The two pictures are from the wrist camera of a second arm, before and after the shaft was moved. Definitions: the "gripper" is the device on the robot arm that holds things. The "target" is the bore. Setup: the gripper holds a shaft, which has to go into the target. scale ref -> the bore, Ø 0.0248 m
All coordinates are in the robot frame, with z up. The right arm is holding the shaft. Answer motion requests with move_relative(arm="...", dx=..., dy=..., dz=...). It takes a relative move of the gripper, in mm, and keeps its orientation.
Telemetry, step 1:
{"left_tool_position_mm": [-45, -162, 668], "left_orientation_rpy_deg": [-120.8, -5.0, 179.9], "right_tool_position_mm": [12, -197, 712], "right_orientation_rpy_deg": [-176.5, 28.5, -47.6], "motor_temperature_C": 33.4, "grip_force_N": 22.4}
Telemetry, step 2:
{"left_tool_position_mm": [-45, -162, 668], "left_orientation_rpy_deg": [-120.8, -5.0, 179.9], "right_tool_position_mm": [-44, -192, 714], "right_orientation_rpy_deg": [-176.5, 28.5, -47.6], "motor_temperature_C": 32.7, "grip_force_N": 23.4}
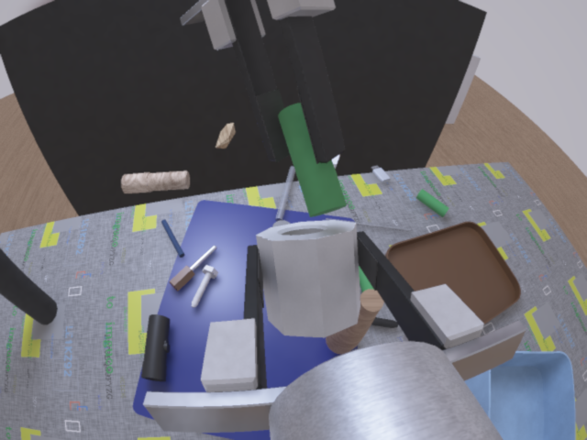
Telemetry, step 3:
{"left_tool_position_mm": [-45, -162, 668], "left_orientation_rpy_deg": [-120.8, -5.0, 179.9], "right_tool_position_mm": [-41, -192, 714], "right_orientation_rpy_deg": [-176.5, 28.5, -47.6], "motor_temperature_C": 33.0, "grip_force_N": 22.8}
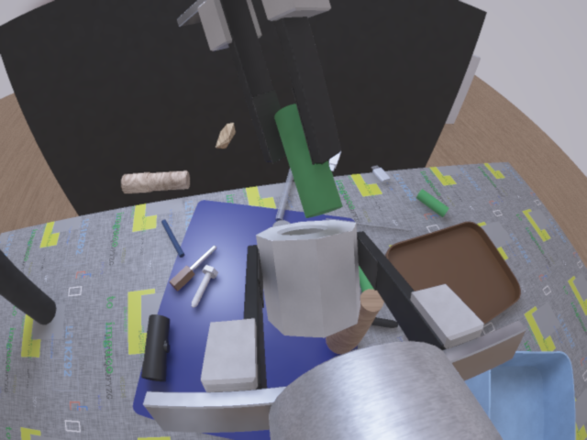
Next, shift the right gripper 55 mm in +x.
move_relative(arm="right", dx=55, dy=0, dz=0)
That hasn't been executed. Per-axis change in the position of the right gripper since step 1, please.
[-53, 5, 2]
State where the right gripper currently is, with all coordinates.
[-41, -192, 714]
